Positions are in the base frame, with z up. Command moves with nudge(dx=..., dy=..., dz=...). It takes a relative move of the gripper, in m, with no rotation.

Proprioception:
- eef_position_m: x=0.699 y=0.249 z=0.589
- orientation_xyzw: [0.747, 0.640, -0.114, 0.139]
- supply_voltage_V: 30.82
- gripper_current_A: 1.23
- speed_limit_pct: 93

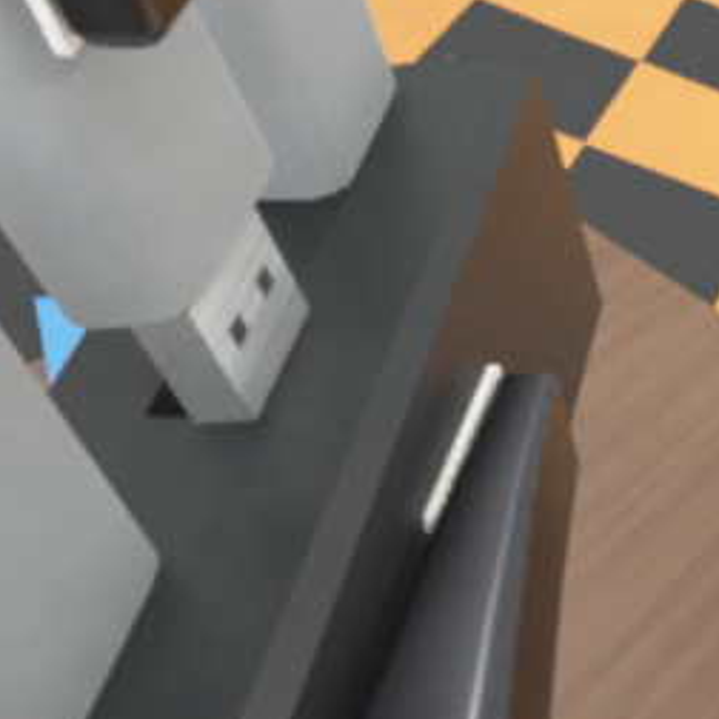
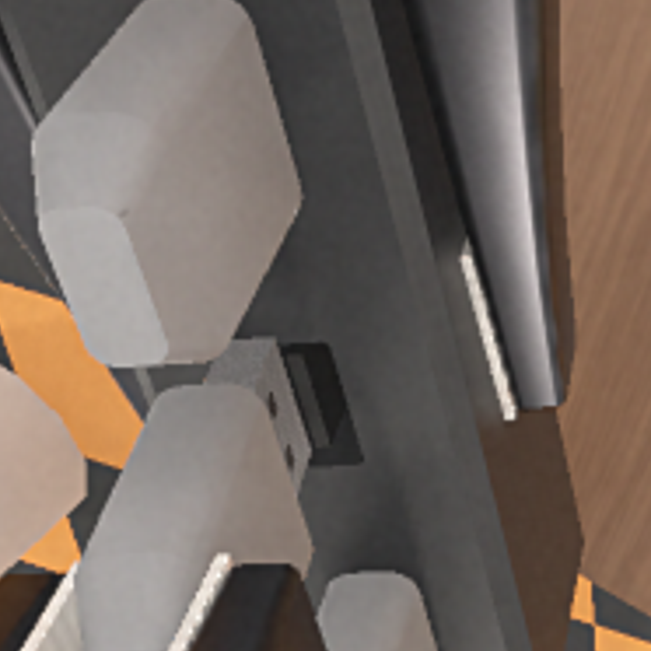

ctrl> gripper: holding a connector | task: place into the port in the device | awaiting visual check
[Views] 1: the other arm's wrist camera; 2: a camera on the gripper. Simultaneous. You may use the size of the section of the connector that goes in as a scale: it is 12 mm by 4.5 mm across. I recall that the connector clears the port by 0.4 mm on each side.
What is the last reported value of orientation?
[0.747, 0.640, -0.114, 0.139]
